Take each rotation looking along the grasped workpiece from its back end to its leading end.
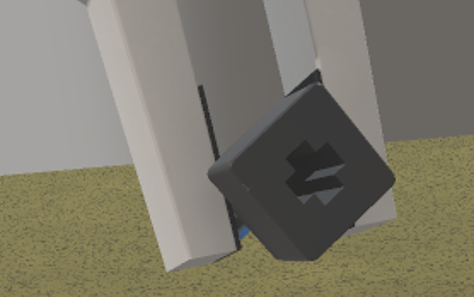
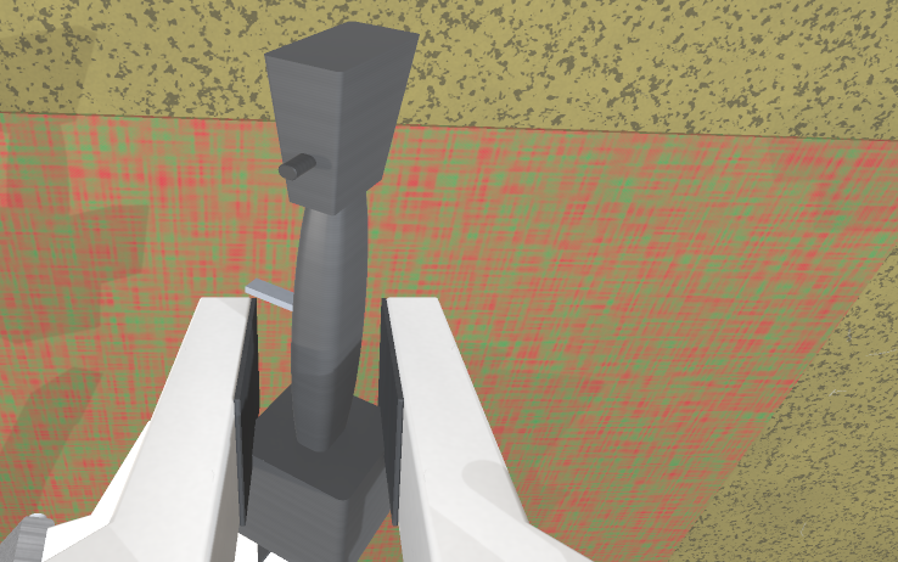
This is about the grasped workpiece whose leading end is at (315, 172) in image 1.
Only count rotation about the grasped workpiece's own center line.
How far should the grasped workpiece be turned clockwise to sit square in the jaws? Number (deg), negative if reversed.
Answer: -31

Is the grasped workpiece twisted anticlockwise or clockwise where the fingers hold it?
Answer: Clockwise
